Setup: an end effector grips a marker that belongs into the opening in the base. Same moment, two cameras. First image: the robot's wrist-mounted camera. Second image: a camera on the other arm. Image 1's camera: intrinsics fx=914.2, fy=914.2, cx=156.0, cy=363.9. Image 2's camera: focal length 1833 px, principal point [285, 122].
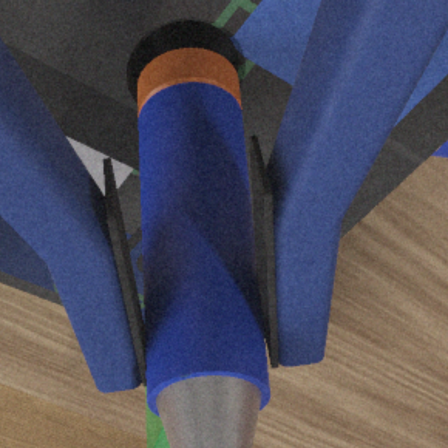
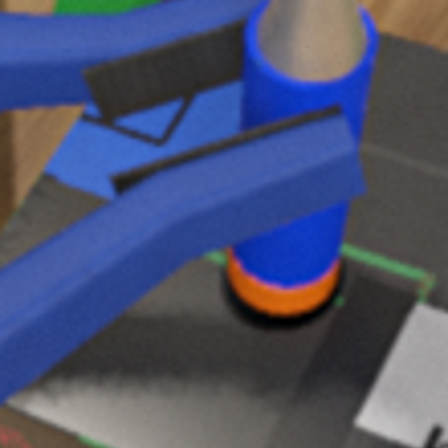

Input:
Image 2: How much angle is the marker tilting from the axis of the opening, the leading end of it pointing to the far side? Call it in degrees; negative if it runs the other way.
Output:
4
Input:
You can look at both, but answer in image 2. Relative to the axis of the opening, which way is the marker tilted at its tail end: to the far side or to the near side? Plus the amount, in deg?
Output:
near side, 4°
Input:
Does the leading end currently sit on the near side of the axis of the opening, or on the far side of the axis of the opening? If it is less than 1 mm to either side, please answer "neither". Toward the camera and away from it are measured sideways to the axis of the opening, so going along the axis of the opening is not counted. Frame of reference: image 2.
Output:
neither
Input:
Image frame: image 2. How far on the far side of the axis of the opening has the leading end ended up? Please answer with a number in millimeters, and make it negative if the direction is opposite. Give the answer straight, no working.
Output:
0.0
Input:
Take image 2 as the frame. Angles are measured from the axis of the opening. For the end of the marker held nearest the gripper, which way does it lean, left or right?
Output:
right
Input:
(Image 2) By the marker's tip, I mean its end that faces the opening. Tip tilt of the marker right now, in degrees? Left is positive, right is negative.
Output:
+10°
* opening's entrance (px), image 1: [185, 72]
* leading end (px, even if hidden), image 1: [187, 82]
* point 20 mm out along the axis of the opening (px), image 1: [199, 145]
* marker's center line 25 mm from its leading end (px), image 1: [195, 198]
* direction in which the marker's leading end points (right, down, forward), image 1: [-0.03, -0.88, 0.47]
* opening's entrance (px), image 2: [282, 276]
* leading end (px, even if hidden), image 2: [282, 267]
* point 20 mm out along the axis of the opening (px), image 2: [266, 207]
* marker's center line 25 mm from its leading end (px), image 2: [293, 182]
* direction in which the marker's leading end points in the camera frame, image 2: [-0.07, 0.57, 0.82]
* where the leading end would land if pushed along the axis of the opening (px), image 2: [284, 276]
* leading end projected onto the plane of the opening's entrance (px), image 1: [186, 74]
